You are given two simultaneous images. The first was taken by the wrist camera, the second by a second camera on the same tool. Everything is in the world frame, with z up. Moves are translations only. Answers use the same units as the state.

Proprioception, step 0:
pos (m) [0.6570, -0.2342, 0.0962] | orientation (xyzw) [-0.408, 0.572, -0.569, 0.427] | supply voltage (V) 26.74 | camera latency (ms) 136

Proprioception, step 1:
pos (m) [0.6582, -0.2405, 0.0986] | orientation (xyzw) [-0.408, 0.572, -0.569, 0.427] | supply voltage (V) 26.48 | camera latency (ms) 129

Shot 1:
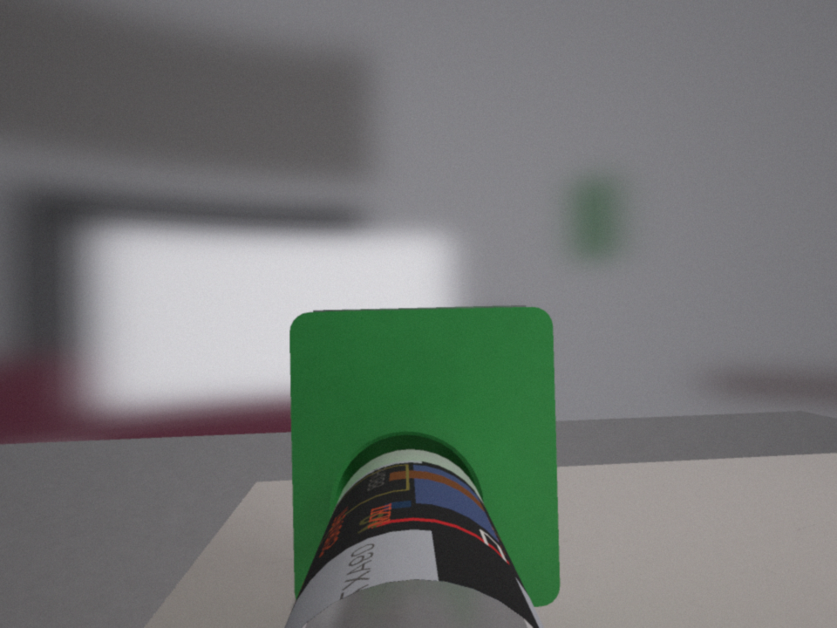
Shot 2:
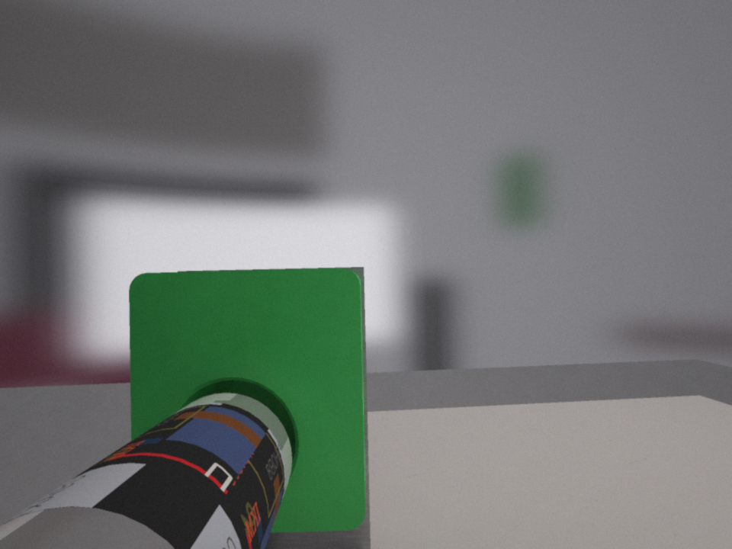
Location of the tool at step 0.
[0.6570, -0.2342, 0.0962]
